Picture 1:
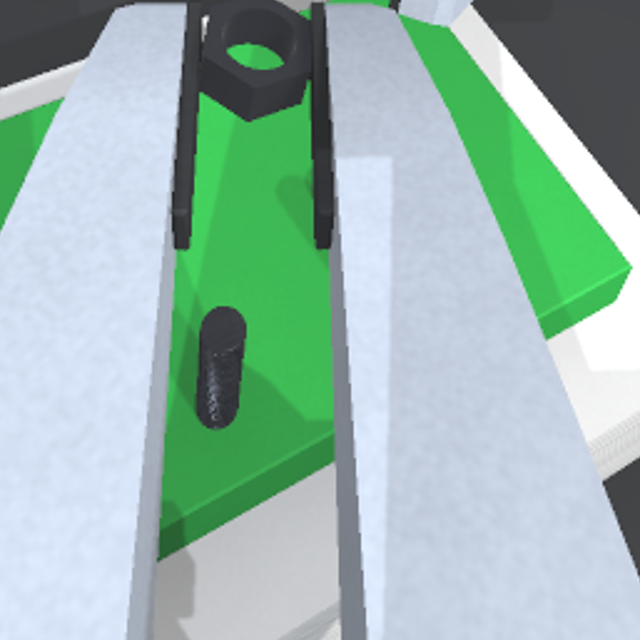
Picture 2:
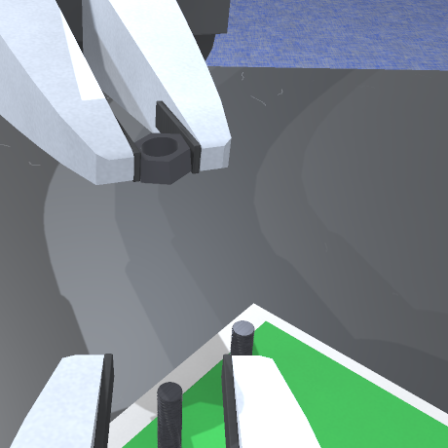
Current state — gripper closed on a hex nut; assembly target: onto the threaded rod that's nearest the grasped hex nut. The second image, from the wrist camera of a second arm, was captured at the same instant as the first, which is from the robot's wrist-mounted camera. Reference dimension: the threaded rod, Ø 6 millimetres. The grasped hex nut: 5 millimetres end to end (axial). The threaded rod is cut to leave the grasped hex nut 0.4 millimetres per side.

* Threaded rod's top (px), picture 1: (223,327)
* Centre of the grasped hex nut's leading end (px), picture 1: (251,73)
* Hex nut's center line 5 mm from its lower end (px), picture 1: (259,38)
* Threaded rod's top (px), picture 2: (169,391)
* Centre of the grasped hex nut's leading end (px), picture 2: (162,170)
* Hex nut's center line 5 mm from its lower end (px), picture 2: (159,147)
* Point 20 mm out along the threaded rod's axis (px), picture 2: (170,327)
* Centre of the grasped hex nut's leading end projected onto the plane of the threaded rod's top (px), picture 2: (162,379)
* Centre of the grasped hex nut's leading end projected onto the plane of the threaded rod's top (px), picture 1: (225,360)
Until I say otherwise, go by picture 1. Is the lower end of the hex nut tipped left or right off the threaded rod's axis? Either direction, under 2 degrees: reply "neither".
Left
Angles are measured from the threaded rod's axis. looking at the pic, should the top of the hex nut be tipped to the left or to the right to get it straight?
left
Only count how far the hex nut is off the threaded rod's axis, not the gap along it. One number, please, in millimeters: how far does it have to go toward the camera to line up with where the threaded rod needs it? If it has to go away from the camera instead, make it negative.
-3.9 mm
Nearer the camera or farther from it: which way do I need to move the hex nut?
Farther from it.
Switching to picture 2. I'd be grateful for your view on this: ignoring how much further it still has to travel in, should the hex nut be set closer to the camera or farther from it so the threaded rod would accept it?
closer
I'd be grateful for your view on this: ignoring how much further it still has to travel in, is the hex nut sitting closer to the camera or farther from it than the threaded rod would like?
farther
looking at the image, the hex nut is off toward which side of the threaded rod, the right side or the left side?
the left side
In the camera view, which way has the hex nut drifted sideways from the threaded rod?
To the left
